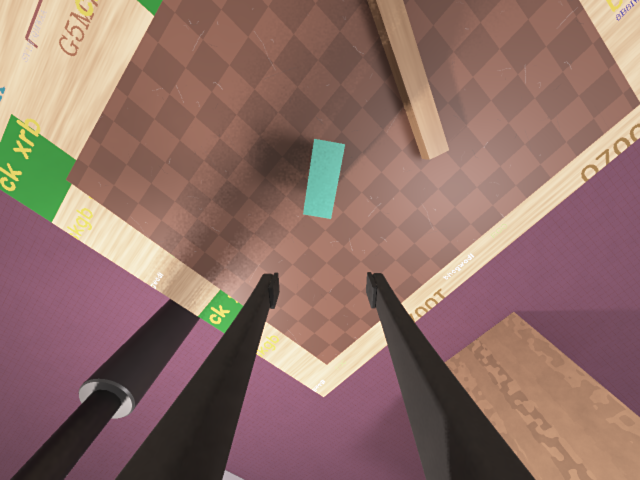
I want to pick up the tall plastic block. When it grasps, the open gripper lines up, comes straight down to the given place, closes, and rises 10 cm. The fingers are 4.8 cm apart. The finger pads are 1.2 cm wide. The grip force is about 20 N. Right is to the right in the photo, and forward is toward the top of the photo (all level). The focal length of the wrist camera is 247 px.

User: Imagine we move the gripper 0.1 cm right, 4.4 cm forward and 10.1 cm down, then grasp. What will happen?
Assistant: It's held firmly, and lifts cleanly.

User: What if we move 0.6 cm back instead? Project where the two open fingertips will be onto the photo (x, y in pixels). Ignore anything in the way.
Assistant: (279, 291) and (365, 291)

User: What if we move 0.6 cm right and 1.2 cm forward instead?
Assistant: (288, 261) and (378, 261)
